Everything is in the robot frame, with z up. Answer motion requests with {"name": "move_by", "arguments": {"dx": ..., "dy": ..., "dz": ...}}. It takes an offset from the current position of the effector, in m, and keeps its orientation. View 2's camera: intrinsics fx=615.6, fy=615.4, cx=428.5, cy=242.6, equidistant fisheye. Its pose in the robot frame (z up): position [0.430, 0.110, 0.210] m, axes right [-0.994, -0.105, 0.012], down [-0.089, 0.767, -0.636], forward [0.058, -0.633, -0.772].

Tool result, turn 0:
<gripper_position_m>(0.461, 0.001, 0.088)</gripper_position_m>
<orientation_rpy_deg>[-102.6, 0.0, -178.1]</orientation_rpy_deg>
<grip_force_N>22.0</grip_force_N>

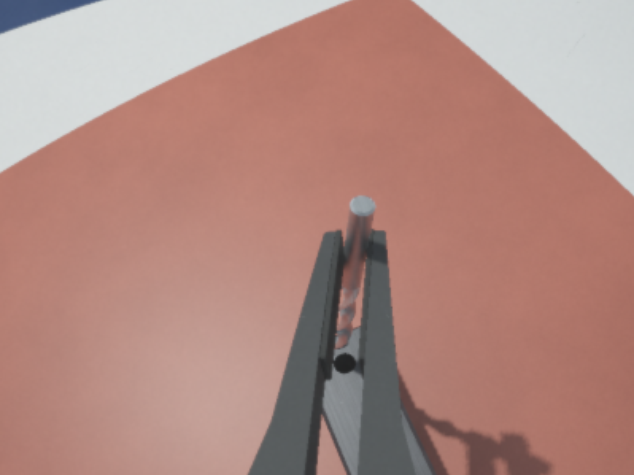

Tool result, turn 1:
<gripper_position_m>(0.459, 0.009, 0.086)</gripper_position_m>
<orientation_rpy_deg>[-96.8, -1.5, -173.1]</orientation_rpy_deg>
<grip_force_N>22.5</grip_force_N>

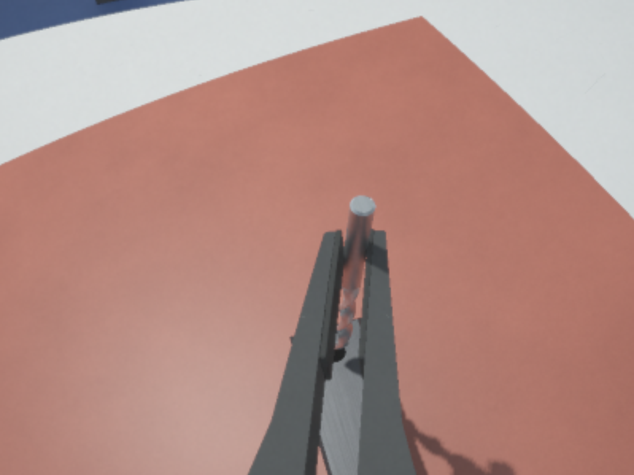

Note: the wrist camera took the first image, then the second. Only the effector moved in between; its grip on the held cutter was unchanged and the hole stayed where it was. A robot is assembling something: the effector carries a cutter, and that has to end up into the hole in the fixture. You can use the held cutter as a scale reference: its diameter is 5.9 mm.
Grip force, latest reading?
22.5 N

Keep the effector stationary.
{"name": "move_by", "arguments": {"dx": 0.000, "dy": 0.000, "dz": 0.000}}

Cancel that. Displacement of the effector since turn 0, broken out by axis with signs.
(-0.002, 0.008, -0.002)
